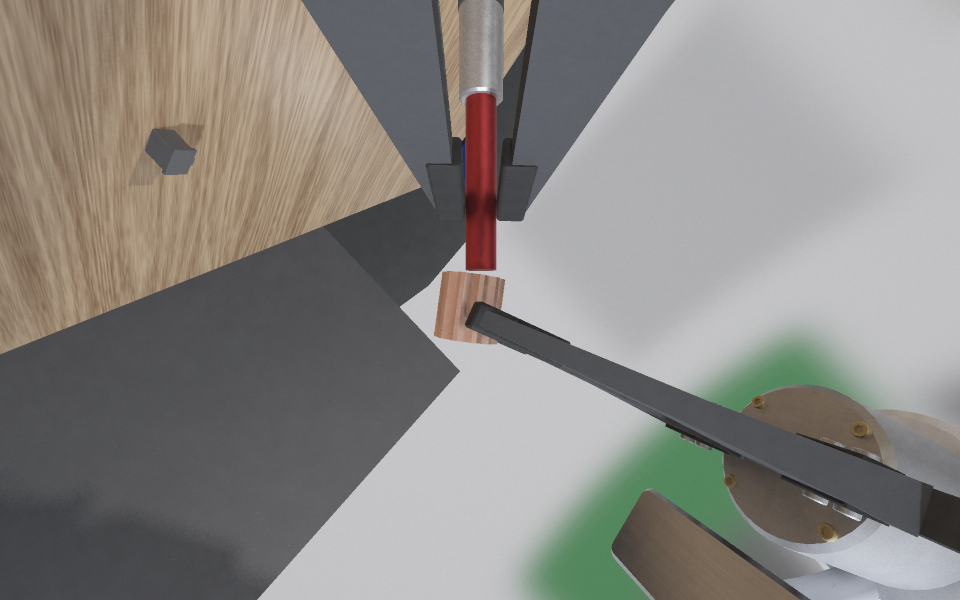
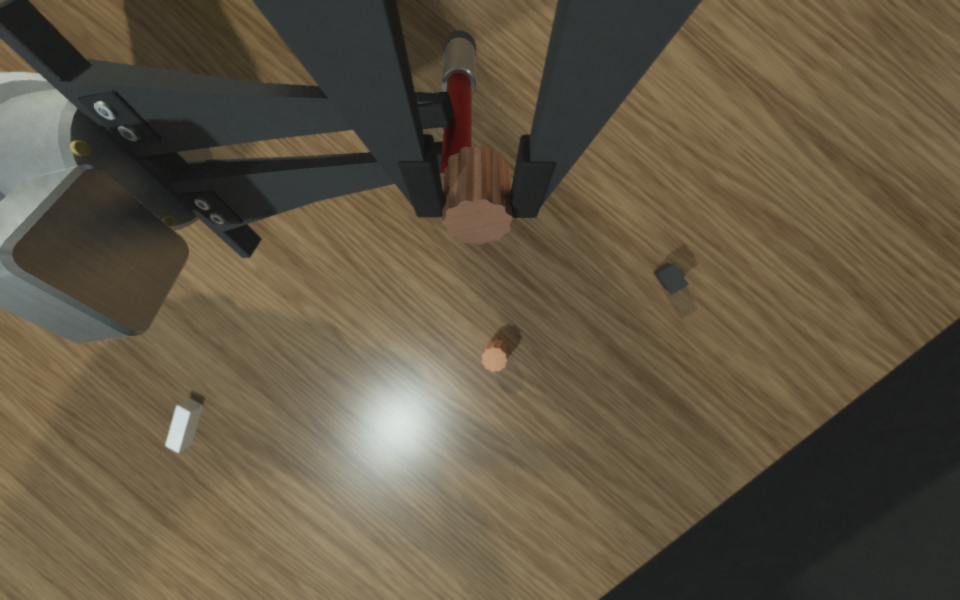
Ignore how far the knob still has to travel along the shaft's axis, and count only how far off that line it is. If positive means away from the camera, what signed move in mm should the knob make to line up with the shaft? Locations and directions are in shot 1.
-5.4 mm
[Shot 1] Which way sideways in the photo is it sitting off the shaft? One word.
left
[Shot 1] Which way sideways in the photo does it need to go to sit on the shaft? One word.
right
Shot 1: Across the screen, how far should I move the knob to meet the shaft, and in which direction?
1.9 mm to the right
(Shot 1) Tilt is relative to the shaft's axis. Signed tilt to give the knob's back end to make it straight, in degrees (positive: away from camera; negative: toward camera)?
+2°
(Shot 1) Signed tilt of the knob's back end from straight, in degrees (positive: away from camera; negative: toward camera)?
-2°
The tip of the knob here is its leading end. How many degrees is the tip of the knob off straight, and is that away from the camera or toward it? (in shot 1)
2°, away from the camera
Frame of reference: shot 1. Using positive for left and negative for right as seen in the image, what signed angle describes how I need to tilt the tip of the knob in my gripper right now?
7°
